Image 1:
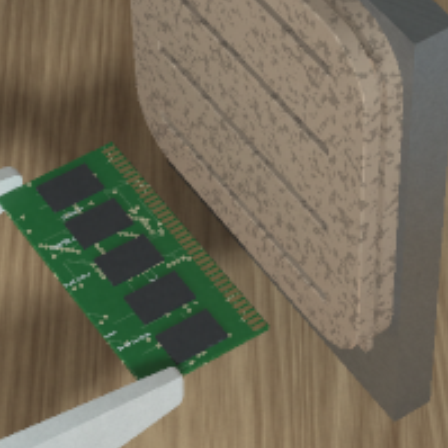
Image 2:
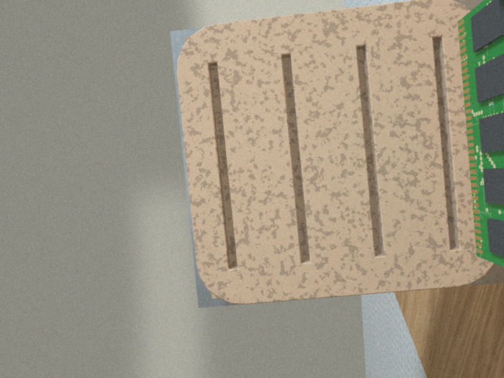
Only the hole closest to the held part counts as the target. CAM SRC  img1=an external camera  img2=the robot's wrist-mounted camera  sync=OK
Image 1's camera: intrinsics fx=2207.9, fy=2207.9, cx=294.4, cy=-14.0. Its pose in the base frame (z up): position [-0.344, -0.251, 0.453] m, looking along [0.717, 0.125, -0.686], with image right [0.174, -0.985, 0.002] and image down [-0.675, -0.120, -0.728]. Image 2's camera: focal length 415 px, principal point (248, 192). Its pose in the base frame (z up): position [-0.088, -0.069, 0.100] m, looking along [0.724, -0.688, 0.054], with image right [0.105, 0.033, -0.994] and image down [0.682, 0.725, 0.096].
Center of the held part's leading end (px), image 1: (187, 231)
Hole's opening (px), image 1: (240, 203)
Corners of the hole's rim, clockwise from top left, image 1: (162, 112), (324, 294), (324, 302), (162, 120)
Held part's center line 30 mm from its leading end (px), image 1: (82, 286)
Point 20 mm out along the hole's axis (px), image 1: (172, 239)
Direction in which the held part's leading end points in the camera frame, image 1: [0.82, -0.39, 0.42]
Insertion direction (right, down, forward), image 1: [0.82, -0.39, 0.42]
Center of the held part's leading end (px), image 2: (469, 139)
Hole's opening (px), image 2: (446, 144)
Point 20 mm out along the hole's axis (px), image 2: (475, 138)
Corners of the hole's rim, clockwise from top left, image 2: (433, 37), (442, 36), (460, 249), (451, 249)
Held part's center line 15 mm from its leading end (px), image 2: (496, 134)
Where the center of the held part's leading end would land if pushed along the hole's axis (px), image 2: (447, 144)
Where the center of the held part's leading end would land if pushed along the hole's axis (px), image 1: (240, 204)
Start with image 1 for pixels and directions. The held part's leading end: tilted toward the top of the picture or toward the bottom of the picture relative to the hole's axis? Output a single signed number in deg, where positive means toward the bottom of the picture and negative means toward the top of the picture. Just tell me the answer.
0
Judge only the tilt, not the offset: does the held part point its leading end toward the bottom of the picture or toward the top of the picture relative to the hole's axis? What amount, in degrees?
0 degrees
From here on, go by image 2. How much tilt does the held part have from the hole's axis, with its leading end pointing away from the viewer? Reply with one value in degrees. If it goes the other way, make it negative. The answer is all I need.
0
